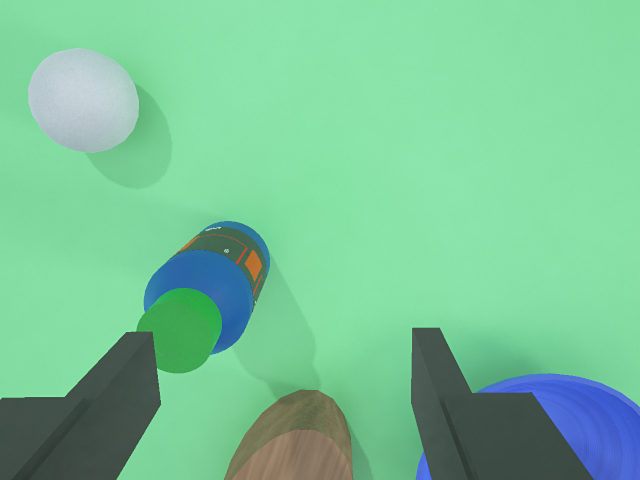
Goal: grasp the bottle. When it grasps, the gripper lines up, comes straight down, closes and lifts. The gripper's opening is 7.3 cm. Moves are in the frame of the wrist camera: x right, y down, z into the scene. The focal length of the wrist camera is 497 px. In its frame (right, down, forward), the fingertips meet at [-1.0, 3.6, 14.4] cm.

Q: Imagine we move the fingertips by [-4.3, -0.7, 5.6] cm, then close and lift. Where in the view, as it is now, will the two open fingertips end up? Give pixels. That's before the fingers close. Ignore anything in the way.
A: [98, 313] and [277, 310]

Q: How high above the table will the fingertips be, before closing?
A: 7.6 cm

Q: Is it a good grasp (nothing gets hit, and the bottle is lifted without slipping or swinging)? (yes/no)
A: yes

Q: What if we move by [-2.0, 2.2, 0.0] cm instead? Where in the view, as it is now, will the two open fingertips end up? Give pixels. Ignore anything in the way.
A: [89, 440] and [339, 439]

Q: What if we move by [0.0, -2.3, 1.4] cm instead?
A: [173, 282] and [402, 278]

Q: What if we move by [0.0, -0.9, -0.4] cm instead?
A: [154, 337] and [412, 333]

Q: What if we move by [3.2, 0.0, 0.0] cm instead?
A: [267, 365] and [520, 362]

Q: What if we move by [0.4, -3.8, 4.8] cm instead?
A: [209, 235] and [397, 231]

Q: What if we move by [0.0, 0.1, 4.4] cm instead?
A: [196, 339] and [389, 337]

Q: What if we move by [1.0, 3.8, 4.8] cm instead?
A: [224, 432] and [413, 430]

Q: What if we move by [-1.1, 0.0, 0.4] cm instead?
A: [126, 362] and [370, 359]
